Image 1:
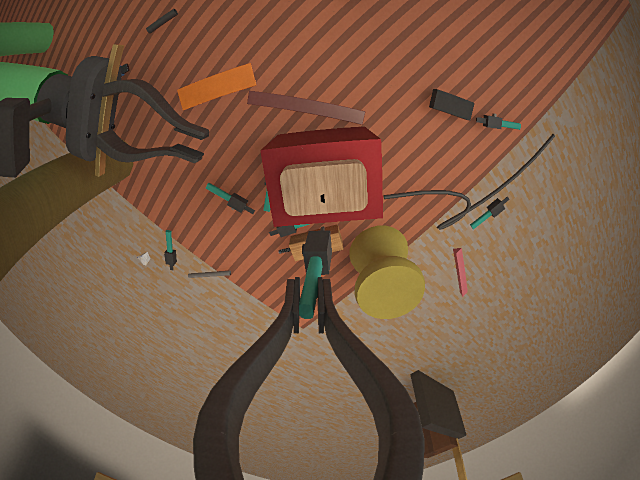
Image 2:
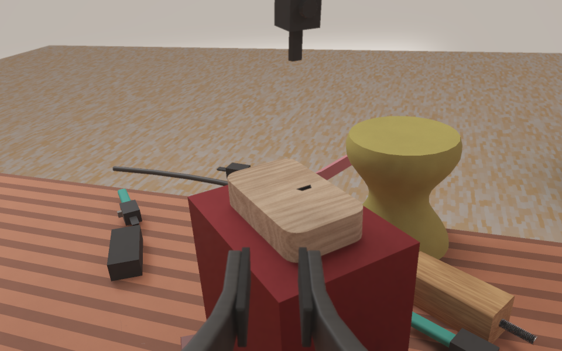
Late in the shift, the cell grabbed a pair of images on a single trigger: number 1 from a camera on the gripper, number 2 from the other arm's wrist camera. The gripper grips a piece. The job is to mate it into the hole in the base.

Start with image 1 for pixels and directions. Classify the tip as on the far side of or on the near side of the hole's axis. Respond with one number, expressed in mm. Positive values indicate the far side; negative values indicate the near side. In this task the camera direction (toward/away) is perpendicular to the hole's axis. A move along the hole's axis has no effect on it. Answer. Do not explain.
-3

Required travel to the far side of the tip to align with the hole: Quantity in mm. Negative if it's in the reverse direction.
3

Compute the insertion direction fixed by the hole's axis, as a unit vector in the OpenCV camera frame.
[0.05, -0.48, 0.88]

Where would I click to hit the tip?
(323, 230)

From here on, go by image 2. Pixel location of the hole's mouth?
(305, 188)

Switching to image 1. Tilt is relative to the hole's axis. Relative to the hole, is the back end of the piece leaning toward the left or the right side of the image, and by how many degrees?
Toward the left side, 5 degrees

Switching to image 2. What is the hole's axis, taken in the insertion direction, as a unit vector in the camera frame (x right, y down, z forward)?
[0.05, 0.89, 0.45]

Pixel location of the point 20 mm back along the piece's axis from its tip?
(297, 13)

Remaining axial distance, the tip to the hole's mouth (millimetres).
65 mm

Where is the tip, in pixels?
(295, 60)

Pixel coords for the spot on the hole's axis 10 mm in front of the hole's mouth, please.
(304, 170)

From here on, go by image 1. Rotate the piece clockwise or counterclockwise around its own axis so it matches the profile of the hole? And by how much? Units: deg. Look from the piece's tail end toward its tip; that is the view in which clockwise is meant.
Can't tell exactly from this view: probably between 8° clockwise and 21° counterclockwise. A closer look or another angle would help.

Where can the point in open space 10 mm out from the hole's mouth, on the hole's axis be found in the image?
(322, 202)

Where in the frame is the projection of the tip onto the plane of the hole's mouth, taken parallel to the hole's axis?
(323, 195)

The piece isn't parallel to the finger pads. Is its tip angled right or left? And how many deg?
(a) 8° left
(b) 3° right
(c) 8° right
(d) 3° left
c

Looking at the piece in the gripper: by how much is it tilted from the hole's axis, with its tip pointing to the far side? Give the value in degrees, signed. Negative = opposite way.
-1

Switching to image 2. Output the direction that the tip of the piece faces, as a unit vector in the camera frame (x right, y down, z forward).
[-0.01, 0.85, 0.52]

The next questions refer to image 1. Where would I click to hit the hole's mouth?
(322, 198)

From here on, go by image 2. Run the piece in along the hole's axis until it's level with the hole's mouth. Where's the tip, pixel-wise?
(299, 188)

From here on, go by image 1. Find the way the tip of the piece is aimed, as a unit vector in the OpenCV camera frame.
[0.14, -0.50, 0.86]

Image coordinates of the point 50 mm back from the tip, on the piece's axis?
(313, 277)

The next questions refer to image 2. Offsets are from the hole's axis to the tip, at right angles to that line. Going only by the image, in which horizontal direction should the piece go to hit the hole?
Rightward
